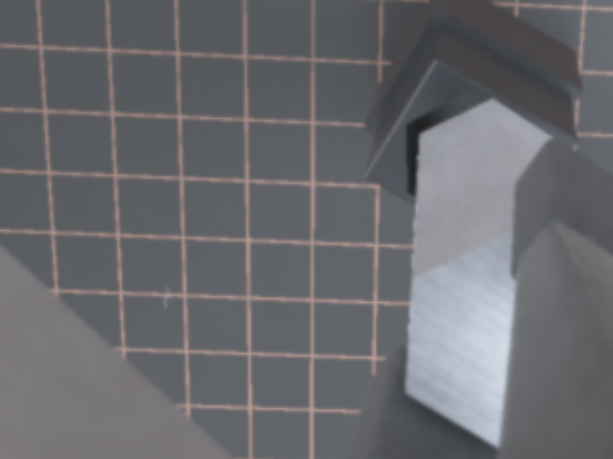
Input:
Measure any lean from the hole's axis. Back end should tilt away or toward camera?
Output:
away
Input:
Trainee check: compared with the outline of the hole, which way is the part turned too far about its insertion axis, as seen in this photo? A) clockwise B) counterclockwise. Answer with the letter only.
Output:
A
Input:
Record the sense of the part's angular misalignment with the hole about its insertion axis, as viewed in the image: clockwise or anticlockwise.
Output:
clockwise
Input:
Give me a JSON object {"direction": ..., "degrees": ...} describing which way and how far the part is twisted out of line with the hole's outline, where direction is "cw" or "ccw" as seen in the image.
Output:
{"direction": "cw", "degrees": 3}
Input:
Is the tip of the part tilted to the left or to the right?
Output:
The tip is tilted to the left.
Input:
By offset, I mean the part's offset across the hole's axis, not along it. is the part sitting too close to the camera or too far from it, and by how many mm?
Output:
too close to the camera, 6 mm
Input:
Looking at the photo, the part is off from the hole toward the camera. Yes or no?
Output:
Yes
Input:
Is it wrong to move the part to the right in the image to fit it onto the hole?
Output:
Yes
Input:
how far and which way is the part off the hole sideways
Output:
3 mm right
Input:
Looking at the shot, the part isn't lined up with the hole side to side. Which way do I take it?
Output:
Left
